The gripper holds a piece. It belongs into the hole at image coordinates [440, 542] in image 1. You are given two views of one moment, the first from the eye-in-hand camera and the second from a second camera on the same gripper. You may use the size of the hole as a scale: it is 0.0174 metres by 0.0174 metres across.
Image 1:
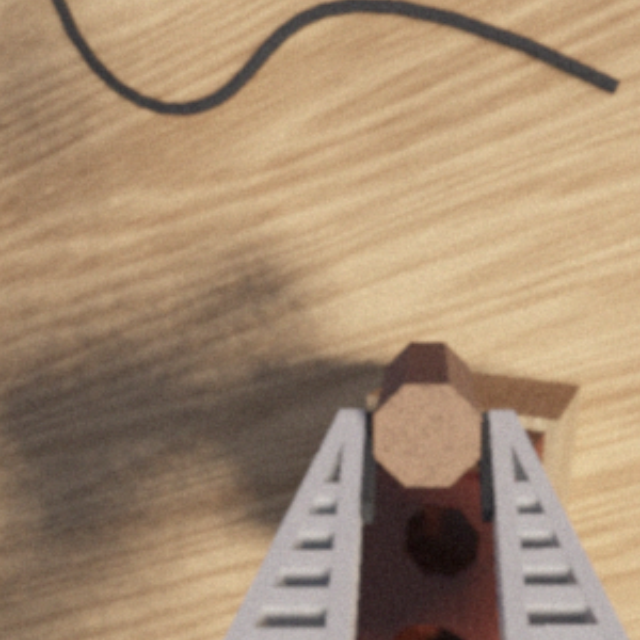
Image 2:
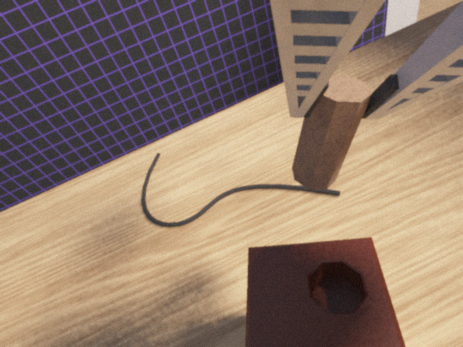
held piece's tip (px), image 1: (427, 382)
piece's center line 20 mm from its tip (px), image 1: (427, 406)
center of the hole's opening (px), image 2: (336, 285)
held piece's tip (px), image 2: (313, 174)
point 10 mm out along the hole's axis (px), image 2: (335, 272)
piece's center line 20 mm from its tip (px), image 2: (325, 136)
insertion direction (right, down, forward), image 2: [0.27, 0.68, 0.68]
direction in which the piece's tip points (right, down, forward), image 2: [-0.02, 0.70, 0.72]
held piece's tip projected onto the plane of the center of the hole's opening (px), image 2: (315, 193)
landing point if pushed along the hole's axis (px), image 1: (445, 370)

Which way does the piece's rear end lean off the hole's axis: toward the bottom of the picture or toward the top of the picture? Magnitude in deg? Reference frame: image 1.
down, 1°

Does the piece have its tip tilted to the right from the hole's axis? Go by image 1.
no

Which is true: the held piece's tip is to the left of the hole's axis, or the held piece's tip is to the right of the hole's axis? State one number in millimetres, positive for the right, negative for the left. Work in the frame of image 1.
1.5

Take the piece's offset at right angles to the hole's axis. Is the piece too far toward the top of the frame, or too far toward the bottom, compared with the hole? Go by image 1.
Too far toward the top

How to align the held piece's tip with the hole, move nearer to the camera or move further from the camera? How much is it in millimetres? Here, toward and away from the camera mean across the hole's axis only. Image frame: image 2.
nearer, 40.5 mm

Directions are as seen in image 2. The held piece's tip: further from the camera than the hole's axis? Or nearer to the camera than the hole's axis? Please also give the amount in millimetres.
further, 40.5 mm

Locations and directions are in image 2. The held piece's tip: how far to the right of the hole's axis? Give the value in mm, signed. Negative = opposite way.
-4.2
